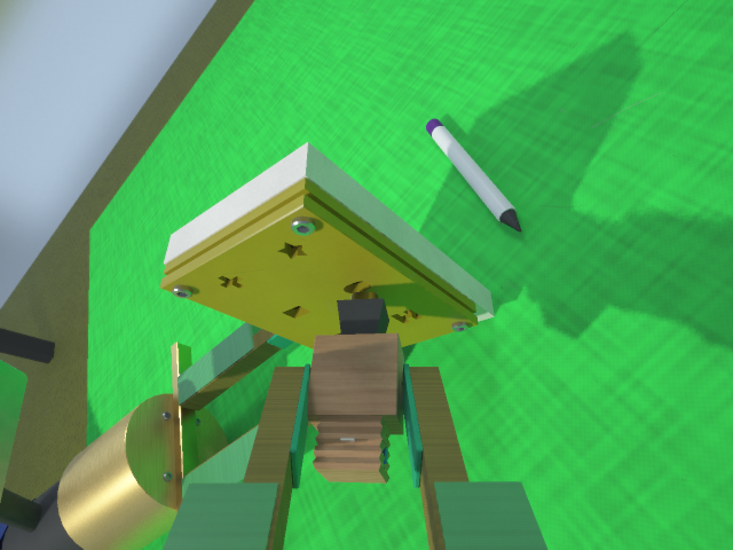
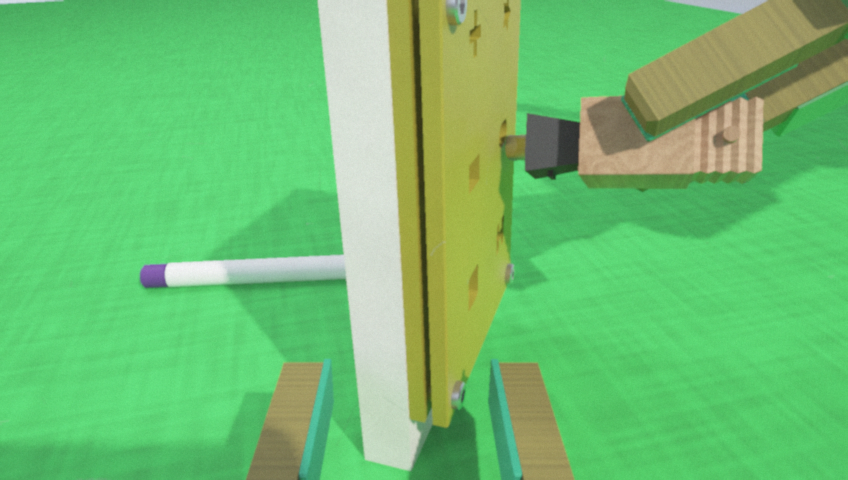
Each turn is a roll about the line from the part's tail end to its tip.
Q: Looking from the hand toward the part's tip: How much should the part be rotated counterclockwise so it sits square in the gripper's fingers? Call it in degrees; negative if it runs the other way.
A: -10.8
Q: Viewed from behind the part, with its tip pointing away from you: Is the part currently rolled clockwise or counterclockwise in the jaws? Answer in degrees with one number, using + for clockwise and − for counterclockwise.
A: -10.8
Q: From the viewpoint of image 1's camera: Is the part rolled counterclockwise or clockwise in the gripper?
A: Counterclockwise
